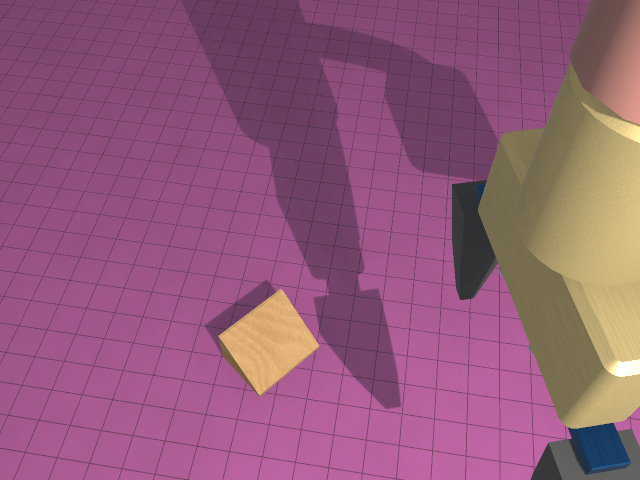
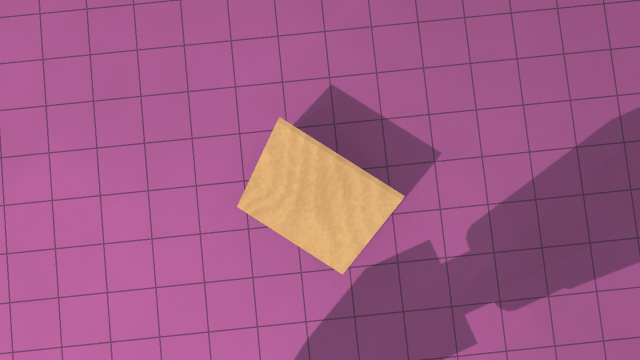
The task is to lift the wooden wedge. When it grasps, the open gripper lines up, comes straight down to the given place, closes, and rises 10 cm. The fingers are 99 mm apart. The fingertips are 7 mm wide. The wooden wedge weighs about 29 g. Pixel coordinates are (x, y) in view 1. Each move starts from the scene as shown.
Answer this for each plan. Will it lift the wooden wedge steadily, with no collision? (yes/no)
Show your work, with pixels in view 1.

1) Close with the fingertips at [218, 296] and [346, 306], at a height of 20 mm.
Way in: clear.
The fingers overlap it by 14 mm from their tips.
They meet a corner or a slope.
That's too steep for friction to hold.
Answer: no

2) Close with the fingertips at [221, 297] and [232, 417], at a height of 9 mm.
Way in: clear.
The fingers overlap it by 25 mm from their tips.
They meet a corner or a slope.
That's too steep for friction to hold.
Answer: no
